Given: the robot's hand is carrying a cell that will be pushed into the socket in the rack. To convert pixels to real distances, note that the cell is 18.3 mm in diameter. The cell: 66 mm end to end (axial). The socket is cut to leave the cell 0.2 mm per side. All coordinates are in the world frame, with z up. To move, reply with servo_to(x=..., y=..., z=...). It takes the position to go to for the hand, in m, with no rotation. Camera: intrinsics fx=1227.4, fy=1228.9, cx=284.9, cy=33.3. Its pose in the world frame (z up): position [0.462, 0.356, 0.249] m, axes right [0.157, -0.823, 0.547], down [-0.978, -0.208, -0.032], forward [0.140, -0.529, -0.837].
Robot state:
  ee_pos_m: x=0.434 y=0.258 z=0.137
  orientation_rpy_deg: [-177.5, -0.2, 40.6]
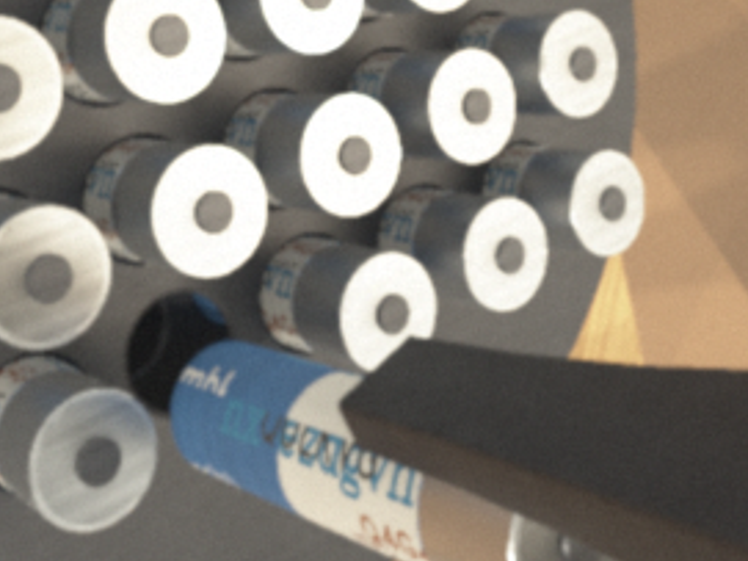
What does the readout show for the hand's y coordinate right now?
0.258 m
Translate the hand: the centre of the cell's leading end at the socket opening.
servo_to(x=0.438, y=0.255, z=0.118)
